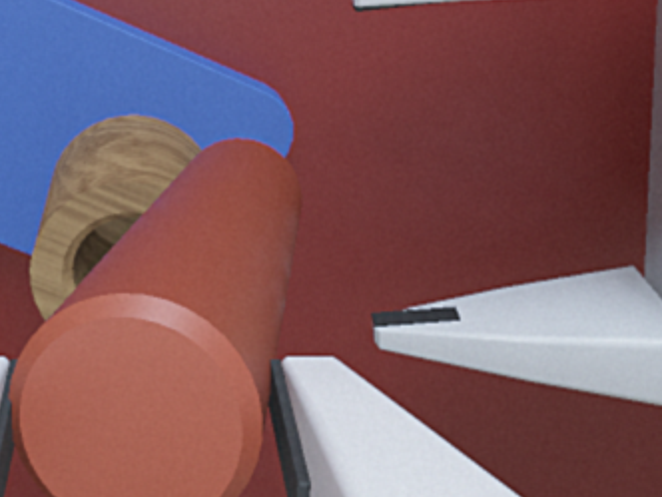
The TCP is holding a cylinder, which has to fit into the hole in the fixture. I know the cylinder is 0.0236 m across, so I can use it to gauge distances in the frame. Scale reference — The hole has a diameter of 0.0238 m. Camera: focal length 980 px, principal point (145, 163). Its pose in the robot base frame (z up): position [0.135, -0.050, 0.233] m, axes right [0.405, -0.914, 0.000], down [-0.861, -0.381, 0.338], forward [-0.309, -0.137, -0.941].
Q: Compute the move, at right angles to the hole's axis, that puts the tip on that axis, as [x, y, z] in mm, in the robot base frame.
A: [-25.5, 12.0, 0.0]
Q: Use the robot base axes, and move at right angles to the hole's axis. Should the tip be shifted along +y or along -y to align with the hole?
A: +y
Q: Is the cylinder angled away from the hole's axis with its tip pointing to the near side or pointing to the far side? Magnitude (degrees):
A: Far side, 11°
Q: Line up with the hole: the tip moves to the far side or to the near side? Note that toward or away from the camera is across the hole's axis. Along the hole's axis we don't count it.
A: Far side
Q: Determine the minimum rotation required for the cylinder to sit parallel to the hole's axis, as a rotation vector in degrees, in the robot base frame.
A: [14, -5, 0]
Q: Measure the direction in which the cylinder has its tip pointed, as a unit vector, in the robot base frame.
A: [-0.08, -0.24, -0.97]
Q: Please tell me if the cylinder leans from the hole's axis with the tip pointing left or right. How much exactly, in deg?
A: Right, 10°
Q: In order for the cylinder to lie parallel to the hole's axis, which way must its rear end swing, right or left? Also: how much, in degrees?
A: Right, 10°
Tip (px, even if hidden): (240, 197)
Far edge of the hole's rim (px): (136, 327)
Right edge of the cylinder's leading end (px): (293, 194)
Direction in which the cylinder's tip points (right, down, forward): [0.19, -0.16, 0.97]
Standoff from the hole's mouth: 3.6 mm
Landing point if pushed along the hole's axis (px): (238, 190)
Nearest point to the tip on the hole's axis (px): (130, 284)
